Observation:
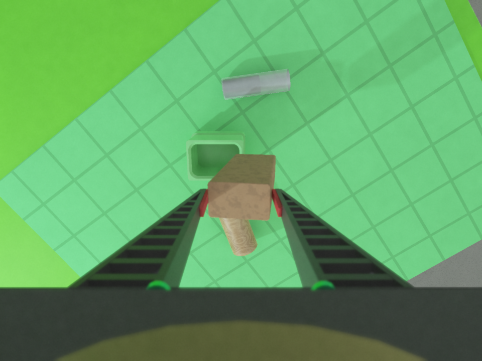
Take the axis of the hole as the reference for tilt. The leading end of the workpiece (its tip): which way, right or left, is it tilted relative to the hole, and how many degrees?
Right, 9°
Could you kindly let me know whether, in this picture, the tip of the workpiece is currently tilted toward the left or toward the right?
The tip is tilted toward the right.
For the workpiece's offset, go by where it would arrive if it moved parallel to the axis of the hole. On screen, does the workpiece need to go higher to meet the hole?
Yes
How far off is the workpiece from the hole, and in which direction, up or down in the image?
3.2 mm down
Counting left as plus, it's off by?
-33.9 mm
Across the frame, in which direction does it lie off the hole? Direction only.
right
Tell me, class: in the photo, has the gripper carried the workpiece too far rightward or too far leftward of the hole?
It has carried it too far rightward.
